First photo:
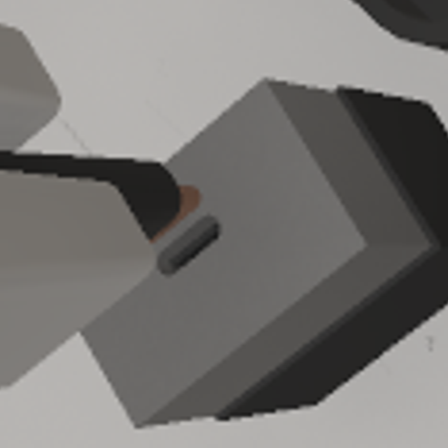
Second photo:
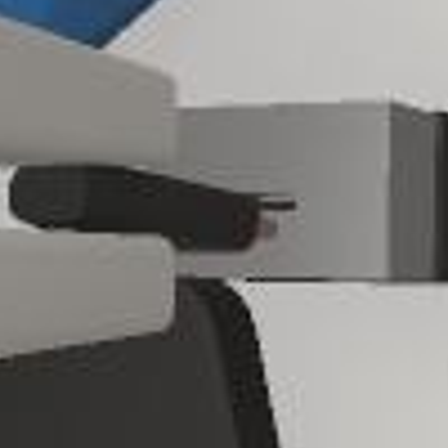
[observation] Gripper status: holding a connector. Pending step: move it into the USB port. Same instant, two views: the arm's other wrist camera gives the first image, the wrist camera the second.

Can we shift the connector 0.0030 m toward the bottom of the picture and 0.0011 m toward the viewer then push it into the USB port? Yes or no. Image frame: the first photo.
No. Tilt the connector's tail end 4 degrees away from the viewer, pivoting on its leading end. Then make that move, and guide it straight in.
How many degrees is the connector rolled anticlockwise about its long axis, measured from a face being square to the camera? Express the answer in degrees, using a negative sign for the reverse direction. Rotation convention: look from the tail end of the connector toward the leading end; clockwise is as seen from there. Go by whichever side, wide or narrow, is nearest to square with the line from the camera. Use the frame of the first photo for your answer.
36
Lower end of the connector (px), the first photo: (169, 215)
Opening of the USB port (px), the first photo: (188, 245)
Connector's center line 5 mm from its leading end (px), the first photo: (142, 215)
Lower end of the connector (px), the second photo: (247, 229)
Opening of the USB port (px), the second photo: (262, 204)
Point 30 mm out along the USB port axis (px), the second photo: (117, 188)
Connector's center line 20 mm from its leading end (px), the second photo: (147, 211)
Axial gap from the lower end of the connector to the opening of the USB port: 0.0017 m
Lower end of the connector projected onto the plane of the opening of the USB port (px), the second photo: (254, 230)
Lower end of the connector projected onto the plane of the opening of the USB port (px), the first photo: (179, 215)
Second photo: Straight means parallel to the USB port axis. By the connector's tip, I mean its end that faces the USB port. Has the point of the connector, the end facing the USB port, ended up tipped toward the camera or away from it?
Toward the camera
